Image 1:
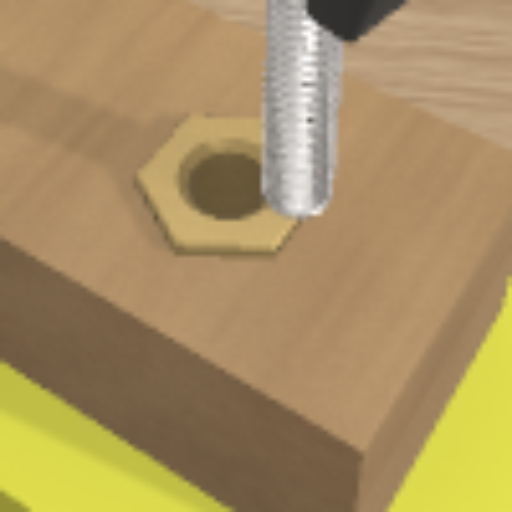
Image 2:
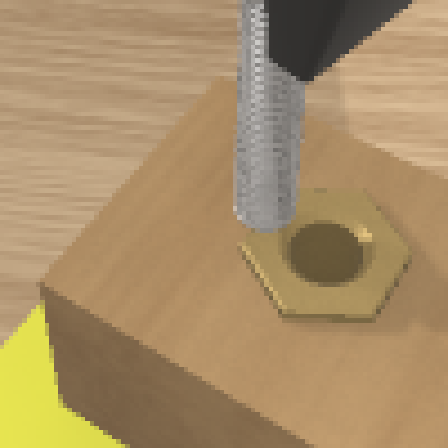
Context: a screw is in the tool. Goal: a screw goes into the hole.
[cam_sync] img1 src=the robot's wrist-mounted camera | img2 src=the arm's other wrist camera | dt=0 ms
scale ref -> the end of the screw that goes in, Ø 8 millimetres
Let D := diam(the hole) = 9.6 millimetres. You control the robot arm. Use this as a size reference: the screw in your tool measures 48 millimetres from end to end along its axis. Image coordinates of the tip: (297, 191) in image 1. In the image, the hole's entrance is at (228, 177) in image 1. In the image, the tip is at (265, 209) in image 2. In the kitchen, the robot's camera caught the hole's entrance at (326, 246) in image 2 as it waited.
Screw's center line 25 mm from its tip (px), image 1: (304, 38)
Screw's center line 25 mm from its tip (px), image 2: (272, 74)
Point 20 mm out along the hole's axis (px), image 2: (337, 144)
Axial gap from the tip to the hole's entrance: 2.6 mm
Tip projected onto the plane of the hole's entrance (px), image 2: (264, 221)
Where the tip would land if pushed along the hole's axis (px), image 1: (296, 205)

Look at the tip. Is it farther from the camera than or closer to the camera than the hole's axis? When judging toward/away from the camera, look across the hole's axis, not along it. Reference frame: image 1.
Closer

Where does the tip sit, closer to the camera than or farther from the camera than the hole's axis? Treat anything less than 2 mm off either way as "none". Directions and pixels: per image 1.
Closer
